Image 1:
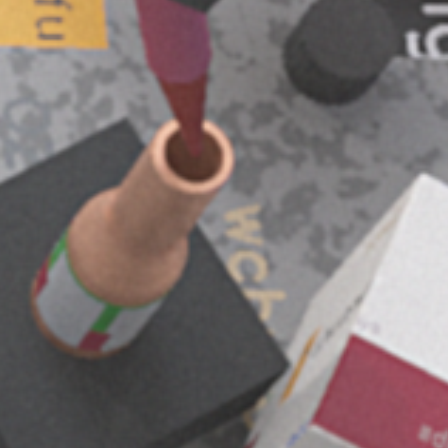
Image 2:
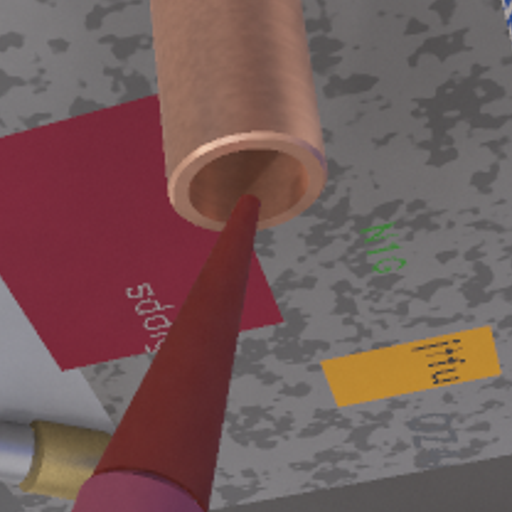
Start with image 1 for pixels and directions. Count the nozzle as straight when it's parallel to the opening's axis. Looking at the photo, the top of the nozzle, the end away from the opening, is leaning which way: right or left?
left
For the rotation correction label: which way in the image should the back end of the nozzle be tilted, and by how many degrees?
Right, 19°
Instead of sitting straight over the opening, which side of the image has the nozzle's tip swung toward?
Right
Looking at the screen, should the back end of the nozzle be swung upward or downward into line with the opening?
downward
